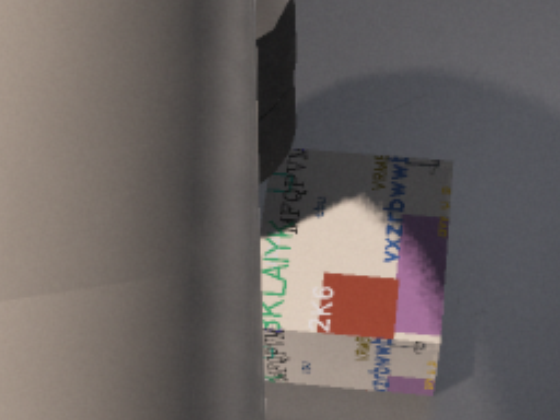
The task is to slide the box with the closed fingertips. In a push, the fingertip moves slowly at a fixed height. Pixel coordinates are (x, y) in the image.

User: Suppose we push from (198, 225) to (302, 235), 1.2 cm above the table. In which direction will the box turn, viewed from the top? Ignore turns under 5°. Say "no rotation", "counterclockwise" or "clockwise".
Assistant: clockwise
